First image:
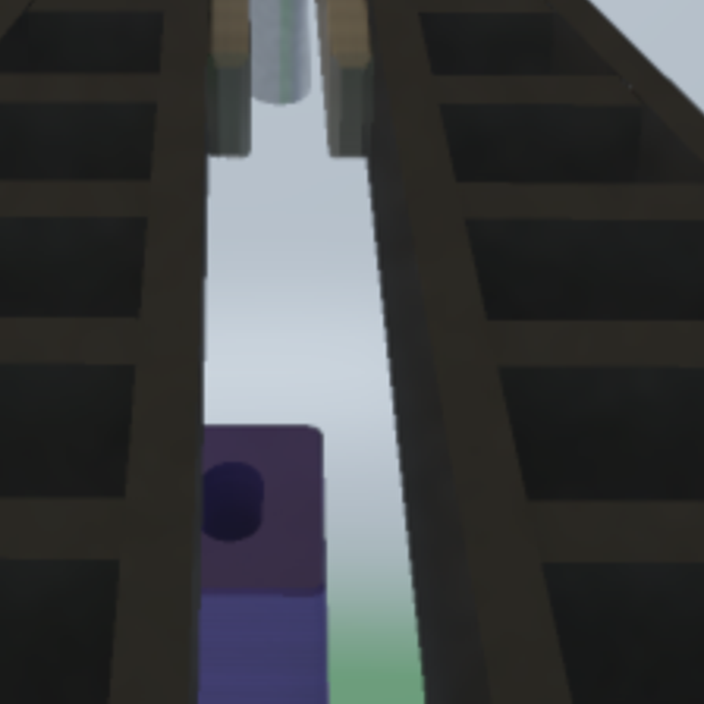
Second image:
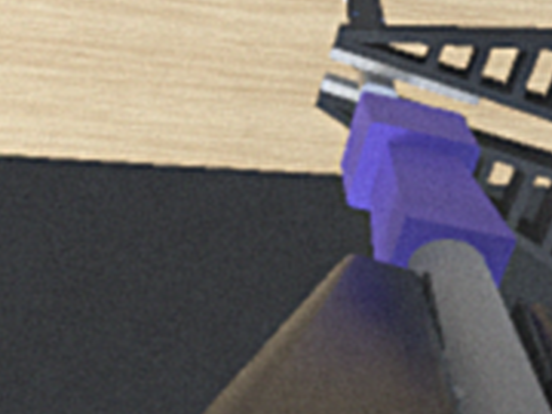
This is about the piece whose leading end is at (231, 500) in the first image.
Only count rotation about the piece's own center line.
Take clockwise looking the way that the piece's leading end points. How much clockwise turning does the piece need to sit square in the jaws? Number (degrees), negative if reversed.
+2
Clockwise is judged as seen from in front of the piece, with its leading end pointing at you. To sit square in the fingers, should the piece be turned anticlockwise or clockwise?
anticlockwise
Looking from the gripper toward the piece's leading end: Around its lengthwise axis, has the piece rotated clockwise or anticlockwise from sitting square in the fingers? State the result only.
anticlockwise
